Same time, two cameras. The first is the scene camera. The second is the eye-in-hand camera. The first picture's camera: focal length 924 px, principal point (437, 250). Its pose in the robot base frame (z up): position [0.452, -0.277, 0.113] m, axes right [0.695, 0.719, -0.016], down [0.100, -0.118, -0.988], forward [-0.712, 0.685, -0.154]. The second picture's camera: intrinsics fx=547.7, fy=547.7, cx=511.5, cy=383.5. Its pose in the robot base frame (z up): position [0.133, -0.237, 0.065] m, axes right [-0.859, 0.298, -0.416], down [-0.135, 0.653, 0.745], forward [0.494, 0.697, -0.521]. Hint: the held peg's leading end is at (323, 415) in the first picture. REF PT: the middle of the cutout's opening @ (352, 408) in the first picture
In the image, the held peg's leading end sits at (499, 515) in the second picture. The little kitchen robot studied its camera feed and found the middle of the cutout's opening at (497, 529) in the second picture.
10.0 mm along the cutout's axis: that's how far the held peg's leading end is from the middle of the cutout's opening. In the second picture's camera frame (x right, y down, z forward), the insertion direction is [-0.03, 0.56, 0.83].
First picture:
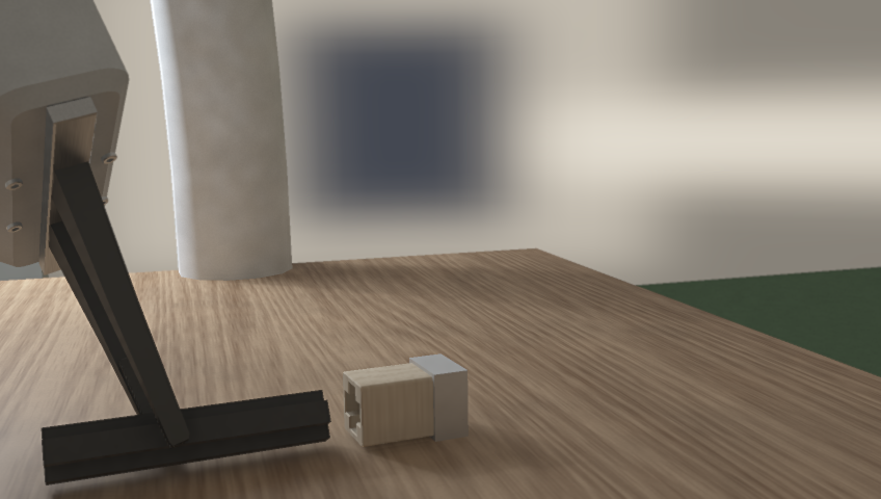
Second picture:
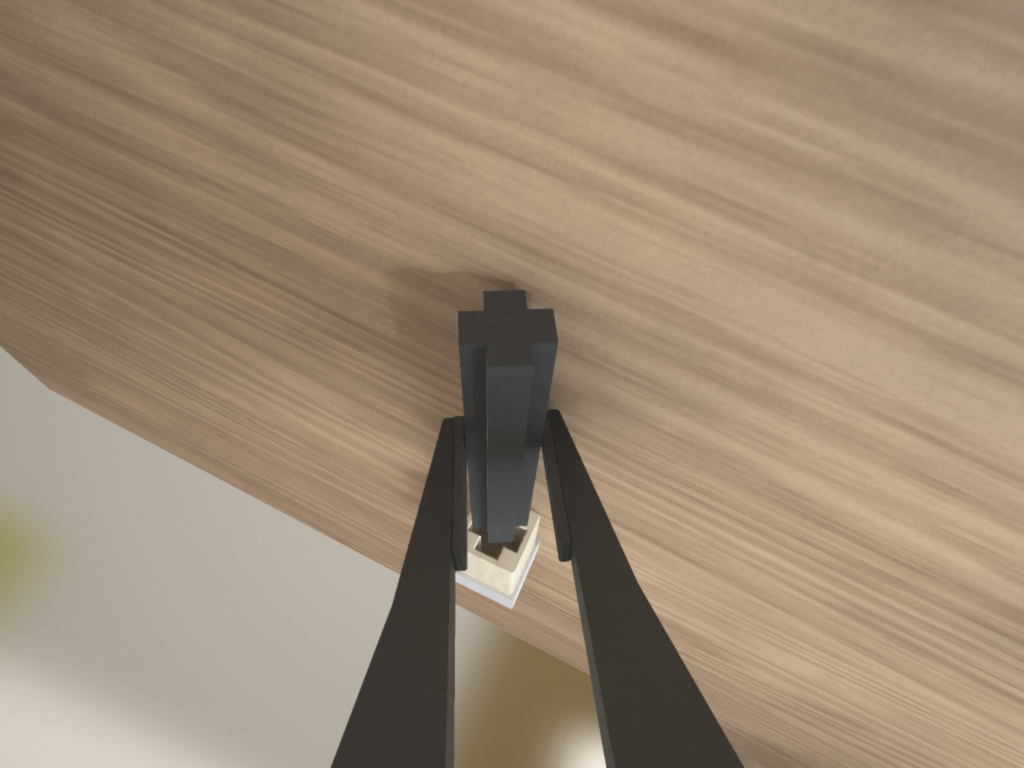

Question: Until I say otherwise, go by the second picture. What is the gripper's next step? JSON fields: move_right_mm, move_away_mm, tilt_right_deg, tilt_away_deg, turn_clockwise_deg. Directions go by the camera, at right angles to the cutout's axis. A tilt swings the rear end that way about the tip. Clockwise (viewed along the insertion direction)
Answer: {"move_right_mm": -0.4, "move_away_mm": -0.9, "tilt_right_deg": 0, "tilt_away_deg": 0, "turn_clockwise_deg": 29}
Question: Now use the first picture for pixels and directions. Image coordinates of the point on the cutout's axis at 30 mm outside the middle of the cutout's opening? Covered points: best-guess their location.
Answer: (264, 421)
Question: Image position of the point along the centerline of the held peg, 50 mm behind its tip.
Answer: (169, 438)
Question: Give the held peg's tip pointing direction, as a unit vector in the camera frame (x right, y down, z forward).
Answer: [0.92, -0.07, 0.38]
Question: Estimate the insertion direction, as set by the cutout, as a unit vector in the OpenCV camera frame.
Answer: [0.92, -0.07, 0.38]
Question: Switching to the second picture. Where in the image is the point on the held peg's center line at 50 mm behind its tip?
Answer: (502, 433)
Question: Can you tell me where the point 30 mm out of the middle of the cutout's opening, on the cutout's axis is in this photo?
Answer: (498, 491)
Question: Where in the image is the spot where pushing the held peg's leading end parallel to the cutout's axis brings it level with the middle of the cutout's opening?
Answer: (498, 526)
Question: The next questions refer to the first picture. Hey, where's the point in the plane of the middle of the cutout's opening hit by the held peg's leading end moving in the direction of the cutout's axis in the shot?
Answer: (352, 411)
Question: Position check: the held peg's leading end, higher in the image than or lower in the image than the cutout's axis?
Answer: Lower
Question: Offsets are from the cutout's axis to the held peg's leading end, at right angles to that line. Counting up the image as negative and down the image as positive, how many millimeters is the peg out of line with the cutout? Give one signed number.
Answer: +0.9 mm
